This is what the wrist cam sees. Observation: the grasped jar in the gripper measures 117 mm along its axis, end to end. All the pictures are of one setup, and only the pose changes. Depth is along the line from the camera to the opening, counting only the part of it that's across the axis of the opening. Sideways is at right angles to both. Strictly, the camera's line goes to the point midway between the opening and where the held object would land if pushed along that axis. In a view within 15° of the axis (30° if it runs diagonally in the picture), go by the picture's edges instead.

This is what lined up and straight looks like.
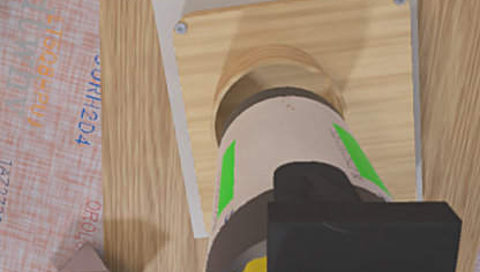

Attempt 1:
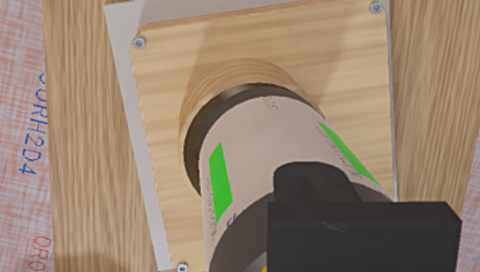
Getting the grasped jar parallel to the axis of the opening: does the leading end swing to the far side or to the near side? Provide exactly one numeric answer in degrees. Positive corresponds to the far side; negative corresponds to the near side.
0
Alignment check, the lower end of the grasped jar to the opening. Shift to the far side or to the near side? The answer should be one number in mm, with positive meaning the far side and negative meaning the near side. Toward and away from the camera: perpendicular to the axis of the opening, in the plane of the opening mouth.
+1.0
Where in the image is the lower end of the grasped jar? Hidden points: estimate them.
(262, 147)

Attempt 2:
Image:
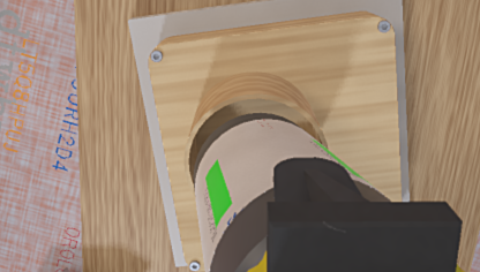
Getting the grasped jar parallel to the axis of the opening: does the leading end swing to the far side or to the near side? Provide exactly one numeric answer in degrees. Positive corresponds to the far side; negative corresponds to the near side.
-7
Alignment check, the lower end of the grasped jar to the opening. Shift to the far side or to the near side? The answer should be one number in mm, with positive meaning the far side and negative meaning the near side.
+0.2
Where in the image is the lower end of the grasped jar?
(257, 174)

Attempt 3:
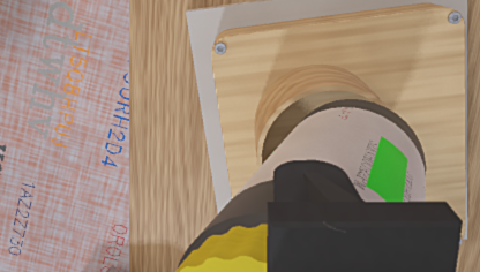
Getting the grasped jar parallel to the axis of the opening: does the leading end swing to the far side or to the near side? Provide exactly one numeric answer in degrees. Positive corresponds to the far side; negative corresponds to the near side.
-12
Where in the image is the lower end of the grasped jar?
(354, 162)

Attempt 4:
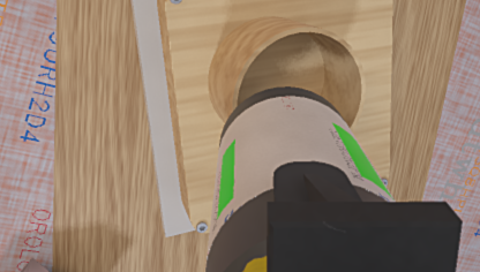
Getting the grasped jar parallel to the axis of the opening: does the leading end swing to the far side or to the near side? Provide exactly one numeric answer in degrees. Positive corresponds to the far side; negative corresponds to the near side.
-14
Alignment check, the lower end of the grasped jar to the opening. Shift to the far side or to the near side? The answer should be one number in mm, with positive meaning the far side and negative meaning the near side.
+1.1
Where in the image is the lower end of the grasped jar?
(284, 147)

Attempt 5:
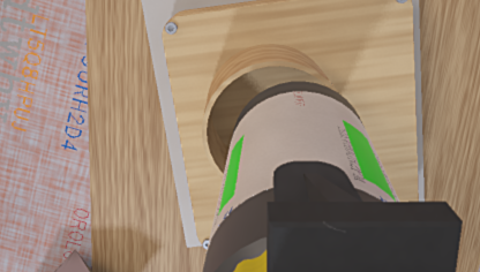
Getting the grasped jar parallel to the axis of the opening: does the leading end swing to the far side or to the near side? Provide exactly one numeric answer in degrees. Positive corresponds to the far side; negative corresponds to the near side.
0
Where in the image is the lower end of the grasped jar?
(297, 142)

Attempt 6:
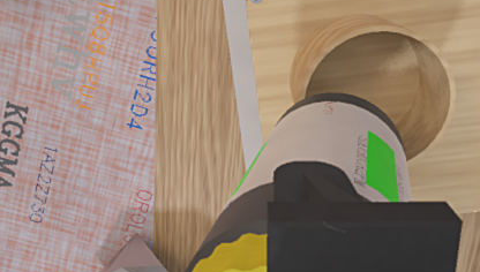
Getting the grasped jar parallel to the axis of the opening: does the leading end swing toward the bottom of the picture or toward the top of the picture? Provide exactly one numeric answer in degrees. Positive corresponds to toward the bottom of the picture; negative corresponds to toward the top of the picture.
-1
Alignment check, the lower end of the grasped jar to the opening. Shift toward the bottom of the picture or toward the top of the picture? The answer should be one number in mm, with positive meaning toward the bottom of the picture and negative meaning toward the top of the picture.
-19.3
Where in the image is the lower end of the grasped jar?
(335, 154)
